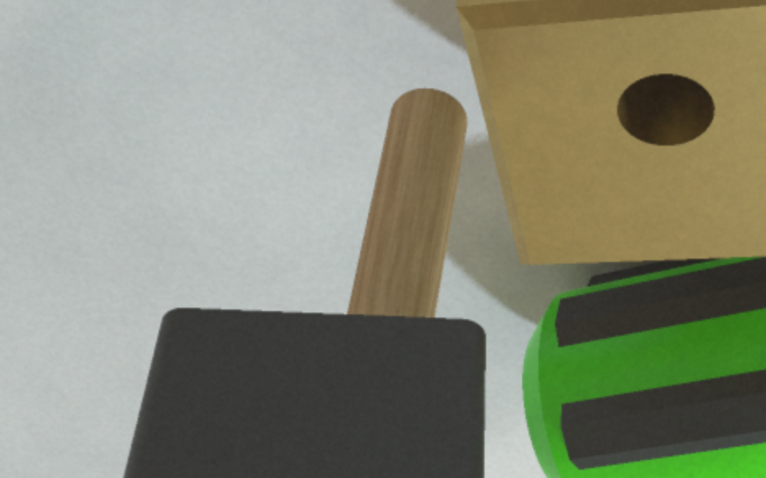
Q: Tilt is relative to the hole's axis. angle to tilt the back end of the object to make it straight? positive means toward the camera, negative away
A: -4°
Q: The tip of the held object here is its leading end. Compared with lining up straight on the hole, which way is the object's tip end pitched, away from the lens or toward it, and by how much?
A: Away from the lens, 4°
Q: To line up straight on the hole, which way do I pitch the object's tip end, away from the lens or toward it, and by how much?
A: Toward the lens, 4°
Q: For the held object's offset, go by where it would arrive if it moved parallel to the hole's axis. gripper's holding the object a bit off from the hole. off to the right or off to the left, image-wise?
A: to the left
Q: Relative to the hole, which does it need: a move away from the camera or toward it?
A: toward
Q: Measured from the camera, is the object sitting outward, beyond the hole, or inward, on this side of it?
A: Outward
